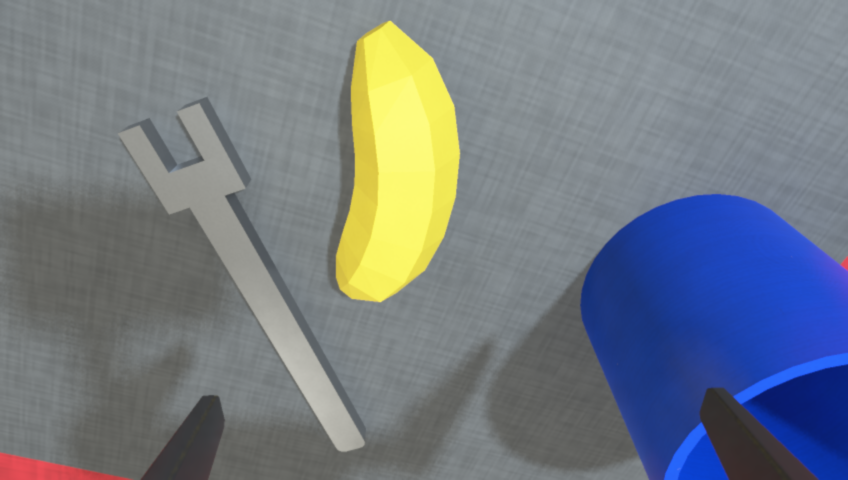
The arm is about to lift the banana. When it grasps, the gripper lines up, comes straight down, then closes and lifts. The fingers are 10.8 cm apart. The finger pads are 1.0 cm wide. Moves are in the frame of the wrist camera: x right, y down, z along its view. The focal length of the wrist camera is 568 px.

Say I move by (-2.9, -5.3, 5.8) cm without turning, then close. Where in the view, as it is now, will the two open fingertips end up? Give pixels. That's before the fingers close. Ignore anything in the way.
(196, 192) and (527, 189)

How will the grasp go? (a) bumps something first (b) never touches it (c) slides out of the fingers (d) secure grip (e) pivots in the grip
d
